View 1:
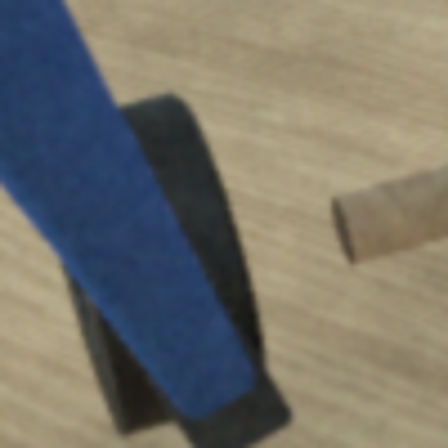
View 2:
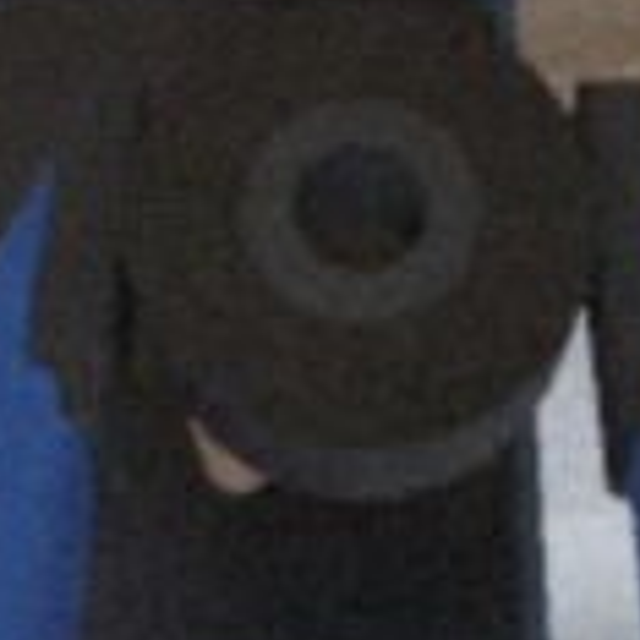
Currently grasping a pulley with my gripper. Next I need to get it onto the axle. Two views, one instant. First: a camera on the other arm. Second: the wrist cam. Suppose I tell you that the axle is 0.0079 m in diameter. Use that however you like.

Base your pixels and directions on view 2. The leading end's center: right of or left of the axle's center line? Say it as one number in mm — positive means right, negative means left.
+13.3
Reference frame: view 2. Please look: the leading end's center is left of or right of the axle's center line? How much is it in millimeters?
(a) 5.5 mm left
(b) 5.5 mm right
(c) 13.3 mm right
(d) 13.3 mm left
c
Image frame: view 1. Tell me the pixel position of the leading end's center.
[220, 243]
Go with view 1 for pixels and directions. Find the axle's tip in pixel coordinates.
[342, 231]
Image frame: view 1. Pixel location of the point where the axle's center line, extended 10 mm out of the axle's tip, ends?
[256, 255]
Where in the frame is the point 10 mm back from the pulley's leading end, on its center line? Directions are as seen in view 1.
[135, 267]
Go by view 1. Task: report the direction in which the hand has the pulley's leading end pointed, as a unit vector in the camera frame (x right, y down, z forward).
[0.93, -0.28, 0.23]
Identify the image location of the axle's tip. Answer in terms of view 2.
[217, 361]
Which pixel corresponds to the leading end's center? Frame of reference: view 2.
[361, 280]
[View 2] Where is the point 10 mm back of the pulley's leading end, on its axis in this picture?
[361, 238]
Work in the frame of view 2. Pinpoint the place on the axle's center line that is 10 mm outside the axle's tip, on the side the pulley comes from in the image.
[209, 326]
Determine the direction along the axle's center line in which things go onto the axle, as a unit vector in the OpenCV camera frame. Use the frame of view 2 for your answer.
[0.00, 0.52, 0.86]
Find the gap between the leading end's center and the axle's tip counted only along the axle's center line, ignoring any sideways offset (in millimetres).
11.7
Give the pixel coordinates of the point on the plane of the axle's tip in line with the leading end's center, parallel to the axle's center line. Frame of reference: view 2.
[361, 323]
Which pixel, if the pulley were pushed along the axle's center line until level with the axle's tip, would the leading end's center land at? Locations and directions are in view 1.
[316, 216]
